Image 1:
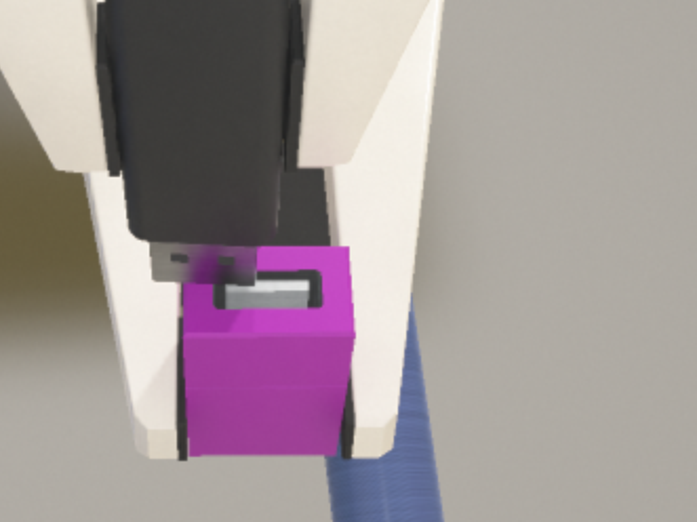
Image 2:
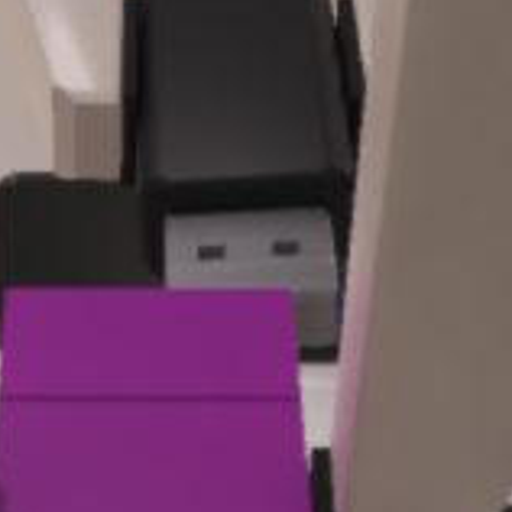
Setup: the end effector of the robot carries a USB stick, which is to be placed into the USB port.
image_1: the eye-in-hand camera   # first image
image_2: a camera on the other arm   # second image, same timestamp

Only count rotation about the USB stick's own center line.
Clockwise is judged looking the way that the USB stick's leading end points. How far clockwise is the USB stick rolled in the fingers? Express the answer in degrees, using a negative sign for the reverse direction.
5

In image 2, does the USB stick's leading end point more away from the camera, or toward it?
Toward

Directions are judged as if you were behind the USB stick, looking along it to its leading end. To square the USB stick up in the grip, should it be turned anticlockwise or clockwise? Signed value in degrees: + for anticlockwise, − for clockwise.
5

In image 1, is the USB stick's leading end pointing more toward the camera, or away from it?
Away
